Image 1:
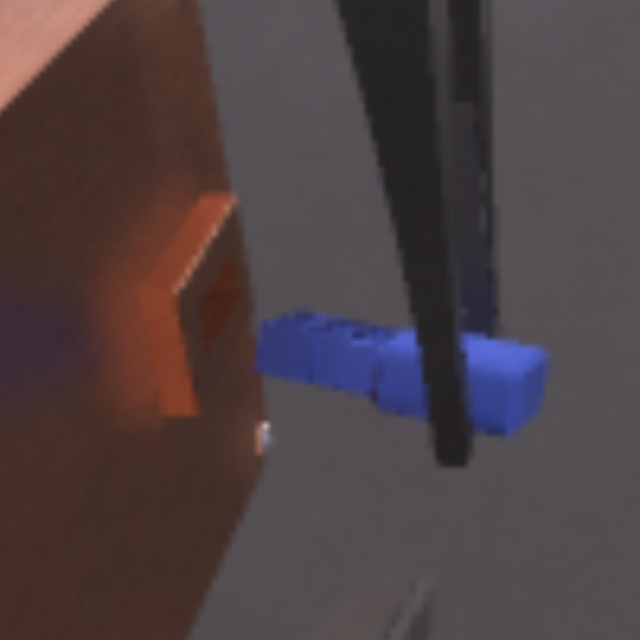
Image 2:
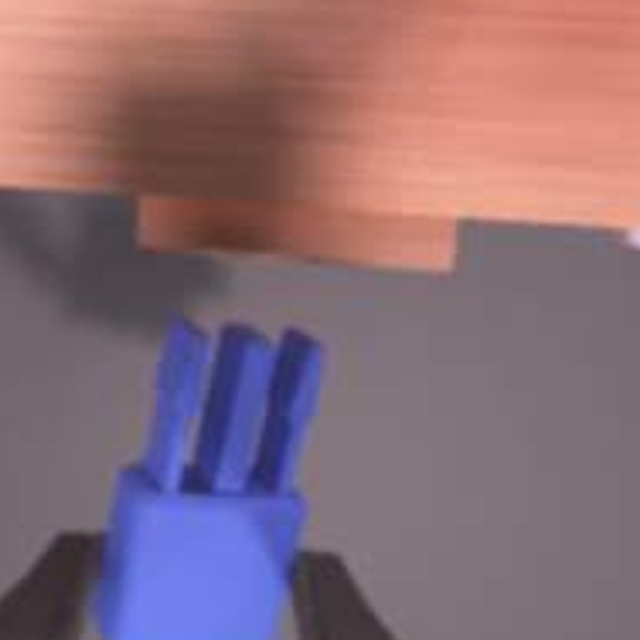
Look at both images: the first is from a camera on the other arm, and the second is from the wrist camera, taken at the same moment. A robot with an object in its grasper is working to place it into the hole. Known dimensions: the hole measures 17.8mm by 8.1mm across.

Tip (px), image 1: (276, 339)
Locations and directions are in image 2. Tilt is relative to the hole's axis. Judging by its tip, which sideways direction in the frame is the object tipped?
Right
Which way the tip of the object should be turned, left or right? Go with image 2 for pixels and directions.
It should be turned to the left.
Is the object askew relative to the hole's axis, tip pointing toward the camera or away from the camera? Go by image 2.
Toward
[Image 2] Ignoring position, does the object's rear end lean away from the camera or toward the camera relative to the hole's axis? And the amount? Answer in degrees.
Away, 7.0 degrees
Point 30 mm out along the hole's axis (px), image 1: (423, 306)
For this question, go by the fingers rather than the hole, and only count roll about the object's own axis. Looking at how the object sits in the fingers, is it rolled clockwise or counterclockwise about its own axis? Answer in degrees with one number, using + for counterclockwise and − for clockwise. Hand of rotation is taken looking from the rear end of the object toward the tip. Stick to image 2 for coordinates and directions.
-23.2
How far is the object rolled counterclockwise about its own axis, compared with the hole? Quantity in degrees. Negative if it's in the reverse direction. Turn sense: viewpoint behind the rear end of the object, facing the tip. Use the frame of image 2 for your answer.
-23.7
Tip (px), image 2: (249, 331)
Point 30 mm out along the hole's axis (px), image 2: (263, 532)
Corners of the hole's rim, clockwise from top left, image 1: (232, 249), (240, 296), (206, 358), (197, 309)
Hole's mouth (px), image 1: (219, 302)
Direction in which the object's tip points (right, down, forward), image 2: [0.19, -0.93, -0.30]
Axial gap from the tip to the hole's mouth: 8.7 mm
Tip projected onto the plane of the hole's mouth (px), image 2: (255, 251)
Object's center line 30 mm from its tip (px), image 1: (476, 381)
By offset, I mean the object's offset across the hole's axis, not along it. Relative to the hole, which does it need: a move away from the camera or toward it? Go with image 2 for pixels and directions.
toward
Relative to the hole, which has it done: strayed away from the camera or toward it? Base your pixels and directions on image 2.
away
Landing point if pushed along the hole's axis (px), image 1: (217, 338)
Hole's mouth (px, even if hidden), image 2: (287, 255)
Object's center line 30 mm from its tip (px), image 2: (194, 574)
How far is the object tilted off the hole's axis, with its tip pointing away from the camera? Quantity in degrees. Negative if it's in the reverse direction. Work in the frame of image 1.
2.8
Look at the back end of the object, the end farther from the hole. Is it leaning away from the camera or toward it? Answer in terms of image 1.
Toward it
